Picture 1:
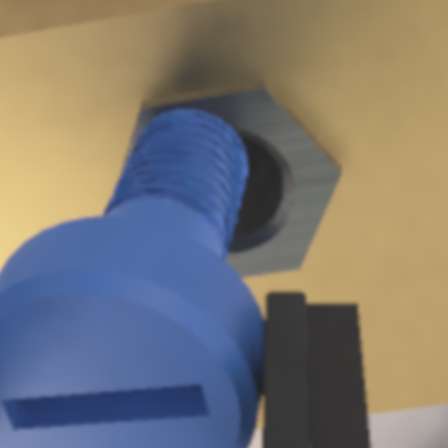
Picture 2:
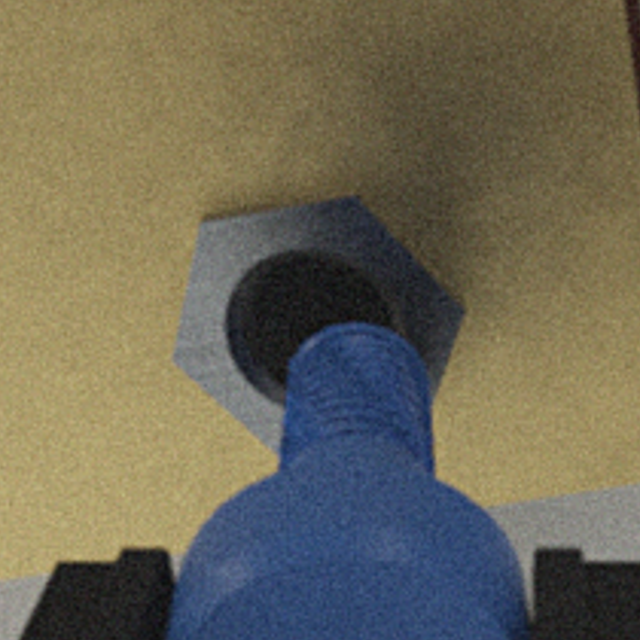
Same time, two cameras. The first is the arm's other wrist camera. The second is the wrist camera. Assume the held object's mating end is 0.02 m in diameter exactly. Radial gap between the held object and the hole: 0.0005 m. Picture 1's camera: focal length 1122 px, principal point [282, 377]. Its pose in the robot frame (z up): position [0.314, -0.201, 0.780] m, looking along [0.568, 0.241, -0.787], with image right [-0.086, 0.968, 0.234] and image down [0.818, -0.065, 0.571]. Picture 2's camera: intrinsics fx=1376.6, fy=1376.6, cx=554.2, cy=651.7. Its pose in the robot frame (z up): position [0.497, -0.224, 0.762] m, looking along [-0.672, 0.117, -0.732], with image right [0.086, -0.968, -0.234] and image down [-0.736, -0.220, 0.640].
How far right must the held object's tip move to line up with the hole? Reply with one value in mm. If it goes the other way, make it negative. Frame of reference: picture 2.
-7.2
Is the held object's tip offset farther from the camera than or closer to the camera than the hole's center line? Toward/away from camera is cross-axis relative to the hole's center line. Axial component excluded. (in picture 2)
Farther
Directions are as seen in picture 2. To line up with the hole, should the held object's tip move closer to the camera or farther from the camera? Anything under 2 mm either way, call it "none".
Closer
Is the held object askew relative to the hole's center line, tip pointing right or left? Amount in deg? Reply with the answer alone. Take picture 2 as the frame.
Left, 6°
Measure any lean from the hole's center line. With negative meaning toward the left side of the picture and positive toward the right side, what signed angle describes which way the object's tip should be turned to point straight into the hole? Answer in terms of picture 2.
+6°
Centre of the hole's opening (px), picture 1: [224, 192]
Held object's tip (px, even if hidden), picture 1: [191, 160]
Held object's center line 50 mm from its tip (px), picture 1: [131, 332]
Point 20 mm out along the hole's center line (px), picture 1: [219, 254]
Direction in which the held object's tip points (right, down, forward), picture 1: [0.10, -0.62, 0.78]
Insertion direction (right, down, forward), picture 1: [0.00, -0.62, 0.78]
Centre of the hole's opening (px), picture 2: [316, 336]
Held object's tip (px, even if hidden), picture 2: [359, 385]
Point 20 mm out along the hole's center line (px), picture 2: [295, 408]
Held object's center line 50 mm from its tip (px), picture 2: [354, 600]
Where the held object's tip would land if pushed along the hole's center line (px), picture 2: [360, 382]
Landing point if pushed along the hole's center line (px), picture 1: [192, 157]
